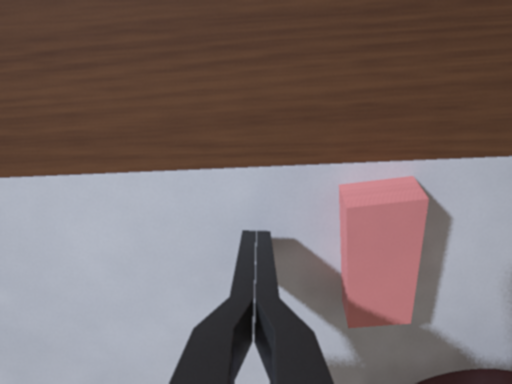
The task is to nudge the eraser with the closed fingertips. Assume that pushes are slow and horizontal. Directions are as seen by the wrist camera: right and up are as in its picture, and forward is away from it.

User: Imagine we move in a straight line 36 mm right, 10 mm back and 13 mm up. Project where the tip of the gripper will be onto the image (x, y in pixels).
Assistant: (373, 215)

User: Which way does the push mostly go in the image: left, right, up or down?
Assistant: right

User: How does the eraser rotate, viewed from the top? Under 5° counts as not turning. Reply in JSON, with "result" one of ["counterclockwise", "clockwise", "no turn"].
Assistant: {"result": "clockwise"}
